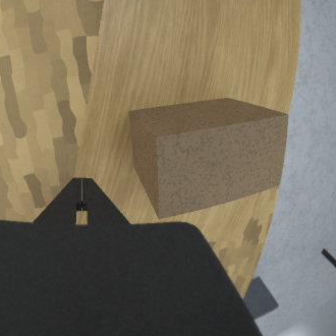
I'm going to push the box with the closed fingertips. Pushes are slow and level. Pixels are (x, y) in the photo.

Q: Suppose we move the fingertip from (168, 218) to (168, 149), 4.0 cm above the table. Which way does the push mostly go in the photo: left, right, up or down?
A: up

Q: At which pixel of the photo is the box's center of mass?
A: (203, 145)

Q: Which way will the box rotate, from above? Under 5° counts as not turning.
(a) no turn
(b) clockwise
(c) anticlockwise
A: b
